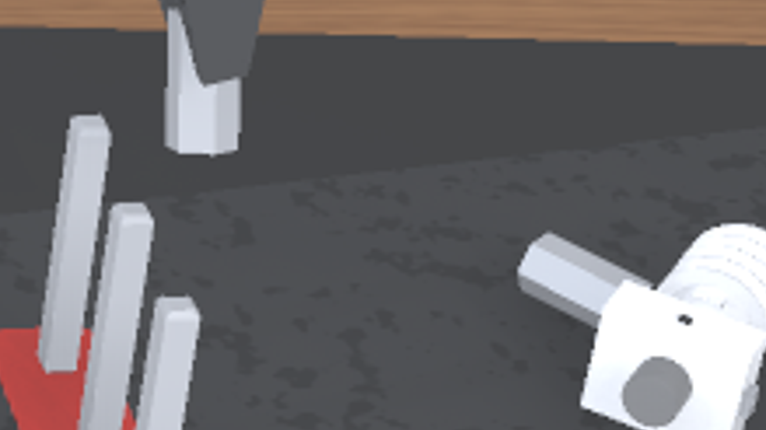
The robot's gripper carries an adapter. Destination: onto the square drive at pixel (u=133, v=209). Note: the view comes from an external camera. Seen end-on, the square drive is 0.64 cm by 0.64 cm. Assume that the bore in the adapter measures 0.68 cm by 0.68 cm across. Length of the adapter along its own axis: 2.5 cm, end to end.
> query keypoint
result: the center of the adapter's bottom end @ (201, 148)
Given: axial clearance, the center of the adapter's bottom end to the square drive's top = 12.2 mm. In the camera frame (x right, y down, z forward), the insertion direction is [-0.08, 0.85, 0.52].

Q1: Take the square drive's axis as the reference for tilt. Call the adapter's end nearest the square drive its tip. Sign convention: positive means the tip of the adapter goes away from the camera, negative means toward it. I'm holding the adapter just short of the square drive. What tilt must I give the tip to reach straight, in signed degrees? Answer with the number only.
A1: 20

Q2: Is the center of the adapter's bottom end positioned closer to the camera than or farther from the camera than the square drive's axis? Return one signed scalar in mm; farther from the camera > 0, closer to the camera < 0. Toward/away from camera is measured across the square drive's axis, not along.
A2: 3.9
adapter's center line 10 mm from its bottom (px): (203, 92)
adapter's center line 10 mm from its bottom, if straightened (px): (209, 100)
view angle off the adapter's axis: 80°
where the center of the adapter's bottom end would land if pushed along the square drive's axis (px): (192, 206)
